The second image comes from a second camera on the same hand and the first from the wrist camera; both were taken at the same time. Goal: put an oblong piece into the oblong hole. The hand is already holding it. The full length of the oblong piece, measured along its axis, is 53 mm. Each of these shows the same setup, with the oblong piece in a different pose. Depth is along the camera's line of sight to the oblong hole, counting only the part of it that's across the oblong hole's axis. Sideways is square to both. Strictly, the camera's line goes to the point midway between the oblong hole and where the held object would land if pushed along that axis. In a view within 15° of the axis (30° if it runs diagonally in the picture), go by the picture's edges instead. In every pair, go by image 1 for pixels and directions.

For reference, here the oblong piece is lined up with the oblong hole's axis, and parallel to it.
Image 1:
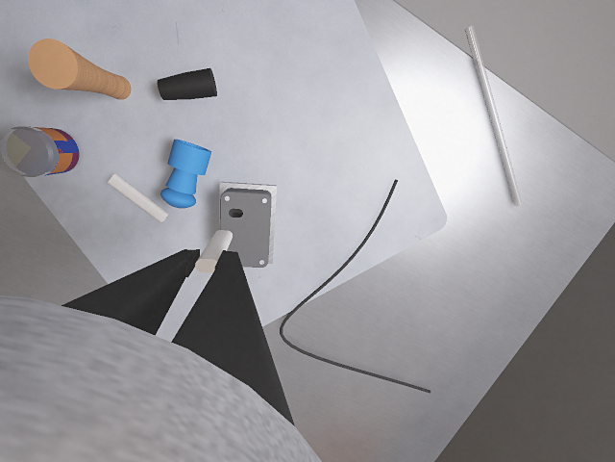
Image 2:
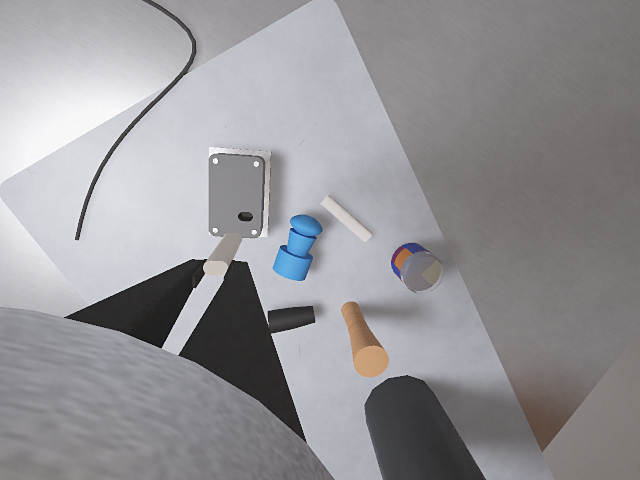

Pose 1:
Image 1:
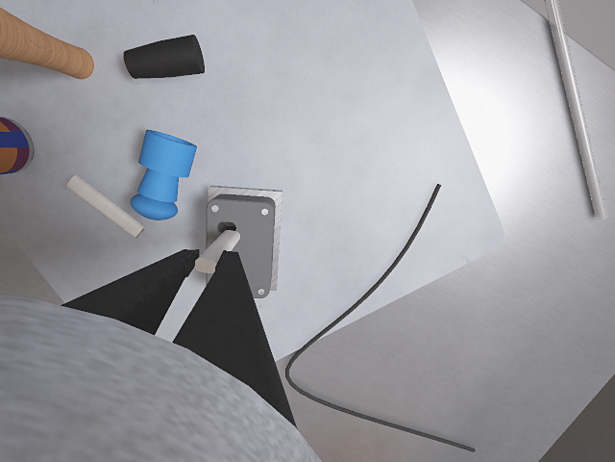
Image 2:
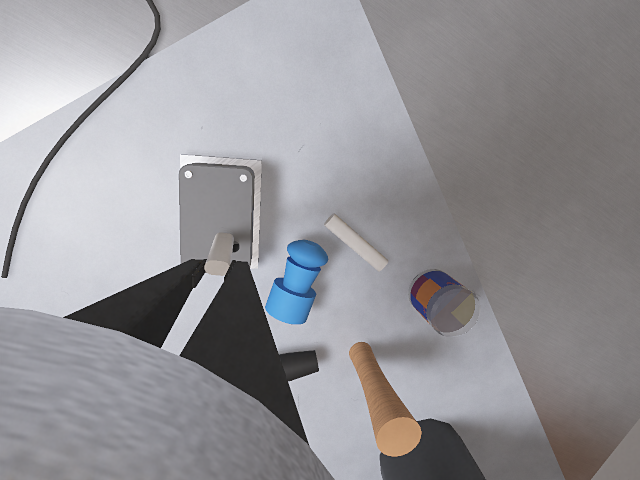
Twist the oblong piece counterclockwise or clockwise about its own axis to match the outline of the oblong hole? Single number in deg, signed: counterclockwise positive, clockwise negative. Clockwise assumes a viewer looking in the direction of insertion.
+6
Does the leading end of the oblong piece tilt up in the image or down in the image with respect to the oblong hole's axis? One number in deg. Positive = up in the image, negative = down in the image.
0

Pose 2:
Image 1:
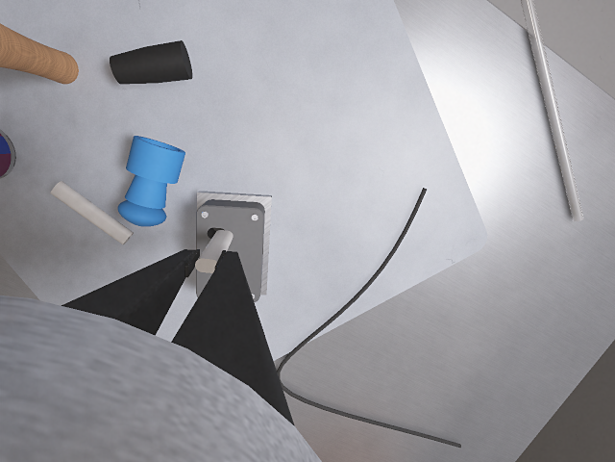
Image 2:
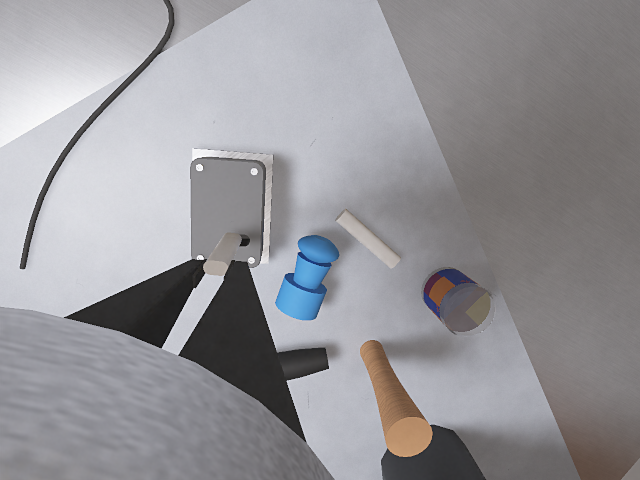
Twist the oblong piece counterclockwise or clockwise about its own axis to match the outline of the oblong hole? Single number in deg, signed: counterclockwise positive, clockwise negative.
+4
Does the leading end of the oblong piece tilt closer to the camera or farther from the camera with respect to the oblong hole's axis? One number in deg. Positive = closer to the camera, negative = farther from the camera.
0
